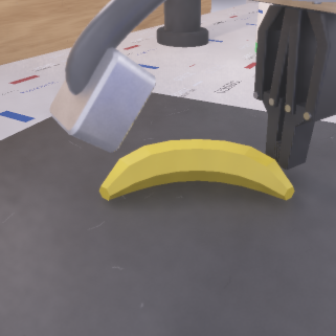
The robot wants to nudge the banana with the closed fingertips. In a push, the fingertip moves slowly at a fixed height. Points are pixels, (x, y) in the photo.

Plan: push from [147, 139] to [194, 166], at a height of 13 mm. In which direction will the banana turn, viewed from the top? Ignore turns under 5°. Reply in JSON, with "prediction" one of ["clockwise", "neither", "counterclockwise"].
{"prediction": "counterclockwise"}
